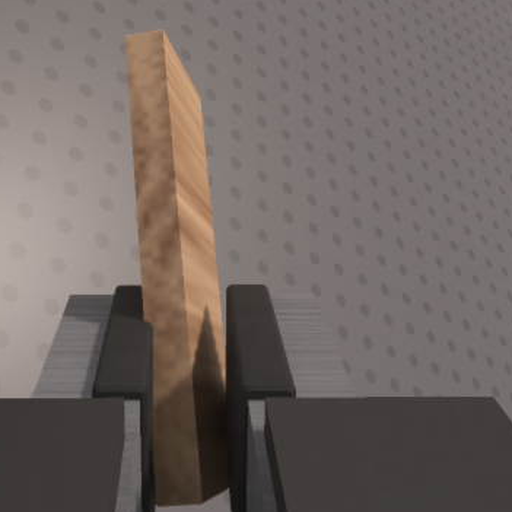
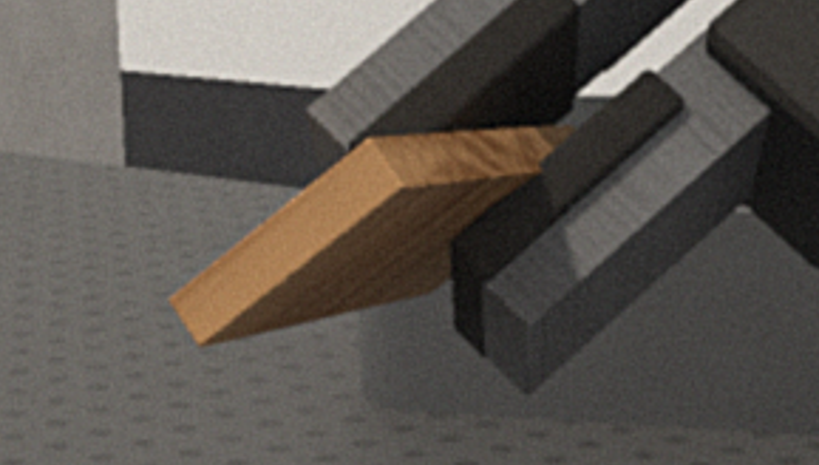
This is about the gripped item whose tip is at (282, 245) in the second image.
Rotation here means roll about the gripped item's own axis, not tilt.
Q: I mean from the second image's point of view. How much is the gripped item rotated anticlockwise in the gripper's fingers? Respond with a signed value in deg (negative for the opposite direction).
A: -13
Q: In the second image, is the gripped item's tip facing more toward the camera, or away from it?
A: Toward
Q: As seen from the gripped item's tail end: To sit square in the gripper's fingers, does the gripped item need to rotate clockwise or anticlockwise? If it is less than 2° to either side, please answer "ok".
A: Clockwise
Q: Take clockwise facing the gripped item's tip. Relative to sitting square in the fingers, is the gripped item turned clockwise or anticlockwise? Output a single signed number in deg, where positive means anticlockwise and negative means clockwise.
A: -13
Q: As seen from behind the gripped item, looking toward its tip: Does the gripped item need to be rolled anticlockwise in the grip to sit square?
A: No
